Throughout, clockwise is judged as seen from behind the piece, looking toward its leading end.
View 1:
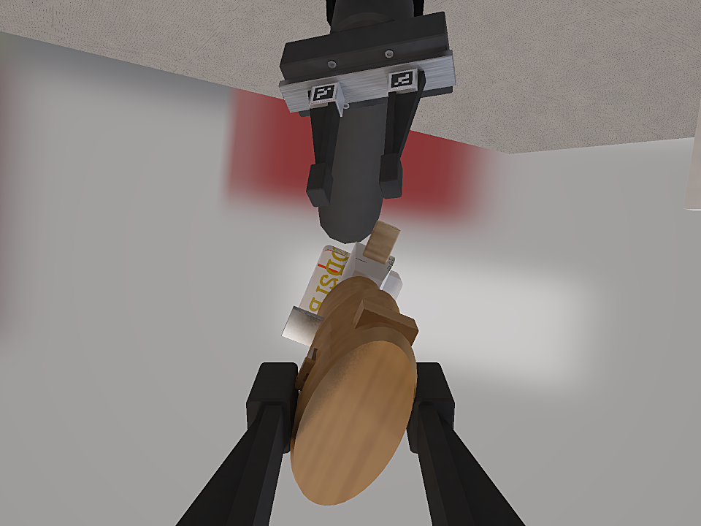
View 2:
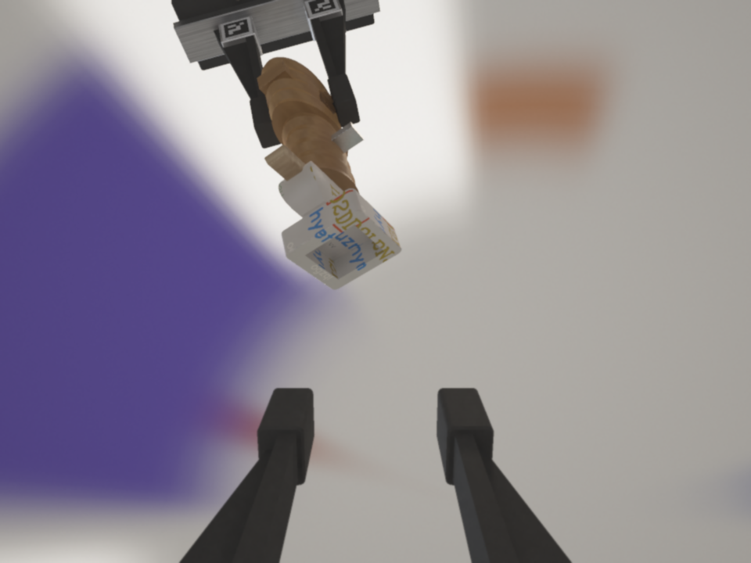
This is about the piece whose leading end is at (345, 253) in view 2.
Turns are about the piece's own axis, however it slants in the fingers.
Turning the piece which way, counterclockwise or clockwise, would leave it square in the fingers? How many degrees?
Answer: counterclockwise, 23°
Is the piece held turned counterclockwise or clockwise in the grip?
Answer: clockwise
